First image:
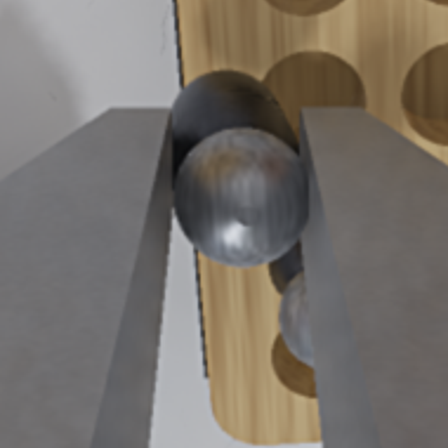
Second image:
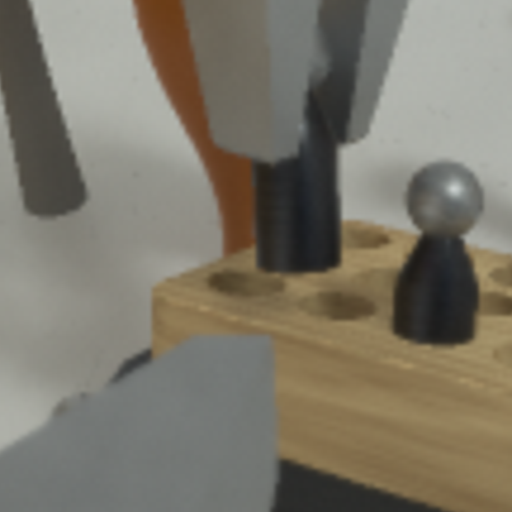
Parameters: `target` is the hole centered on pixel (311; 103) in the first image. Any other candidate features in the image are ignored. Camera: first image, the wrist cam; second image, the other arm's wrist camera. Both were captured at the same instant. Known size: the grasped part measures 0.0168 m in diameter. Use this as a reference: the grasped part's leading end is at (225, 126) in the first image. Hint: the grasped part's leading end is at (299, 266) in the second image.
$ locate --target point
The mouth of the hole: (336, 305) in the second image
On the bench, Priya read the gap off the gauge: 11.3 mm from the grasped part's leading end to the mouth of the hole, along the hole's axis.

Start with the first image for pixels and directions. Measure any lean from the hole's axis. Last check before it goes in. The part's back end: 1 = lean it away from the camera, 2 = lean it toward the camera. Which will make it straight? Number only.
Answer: 1
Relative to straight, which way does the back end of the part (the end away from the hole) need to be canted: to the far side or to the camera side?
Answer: Far side
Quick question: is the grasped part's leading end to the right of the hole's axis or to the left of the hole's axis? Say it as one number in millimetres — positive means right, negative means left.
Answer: -13
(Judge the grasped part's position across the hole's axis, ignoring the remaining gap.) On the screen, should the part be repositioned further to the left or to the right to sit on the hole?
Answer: It should be repositioned further to the right.
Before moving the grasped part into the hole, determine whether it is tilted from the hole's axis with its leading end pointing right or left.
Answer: Left
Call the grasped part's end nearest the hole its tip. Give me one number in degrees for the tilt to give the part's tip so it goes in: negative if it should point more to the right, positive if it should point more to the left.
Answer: -4°
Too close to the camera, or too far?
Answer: Too close.
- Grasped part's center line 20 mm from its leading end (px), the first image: (232, 156)
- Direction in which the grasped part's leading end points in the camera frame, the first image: [-0.06, -0.21, 0.98]
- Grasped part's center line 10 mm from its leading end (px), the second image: (297, 215)
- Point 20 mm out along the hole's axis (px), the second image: (342, 210)
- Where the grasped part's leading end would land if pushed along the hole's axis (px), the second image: (296, 321)
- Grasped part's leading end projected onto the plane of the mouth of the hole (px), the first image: (225, 102)
